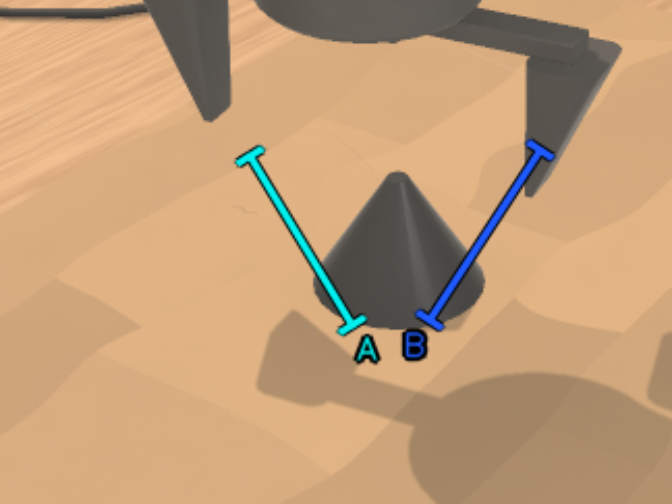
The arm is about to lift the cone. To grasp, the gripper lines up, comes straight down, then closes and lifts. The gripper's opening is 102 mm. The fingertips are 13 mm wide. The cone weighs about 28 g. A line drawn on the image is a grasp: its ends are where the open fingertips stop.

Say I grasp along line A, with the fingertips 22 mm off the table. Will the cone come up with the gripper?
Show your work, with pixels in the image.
Open fingertips: (250, 156) and (352, 325)
Way in: clear.
Between the pads: nothing. They close 12 mm to the side of it.
Answer: No
